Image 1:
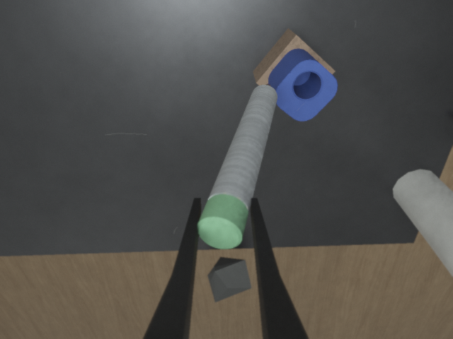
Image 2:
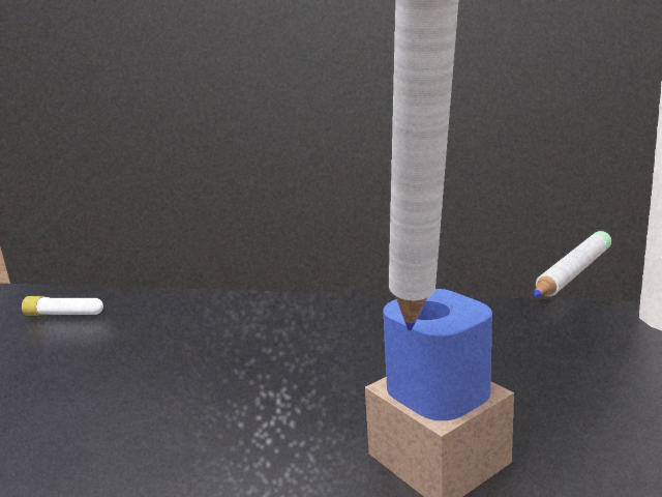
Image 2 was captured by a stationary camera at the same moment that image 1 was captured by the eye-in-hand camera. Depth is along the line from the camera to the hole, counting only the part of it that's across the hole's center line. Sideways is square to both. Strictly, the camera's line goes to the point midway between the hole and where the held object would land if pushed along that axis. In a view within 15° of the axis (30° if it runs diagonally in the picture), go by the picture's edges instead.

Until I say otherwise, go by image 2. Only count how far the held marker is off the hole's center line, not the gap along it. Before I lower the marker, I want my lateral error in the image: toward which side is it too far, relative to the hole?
The left.

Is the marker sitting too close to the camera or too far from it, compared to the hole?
Too close

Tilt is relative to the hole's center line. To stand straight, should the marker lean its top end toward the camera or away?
away

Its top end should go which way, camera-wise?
Away from the camera.

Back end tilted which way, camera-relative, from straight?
Toward the camera.

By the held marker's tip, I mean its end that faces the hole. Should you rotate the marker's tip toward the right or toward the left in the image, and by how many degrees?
Toward the right, 3.8°

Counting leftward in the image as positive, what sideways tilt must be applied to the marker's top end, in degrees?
3.8°

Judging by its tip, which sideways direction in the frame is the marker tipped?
Left
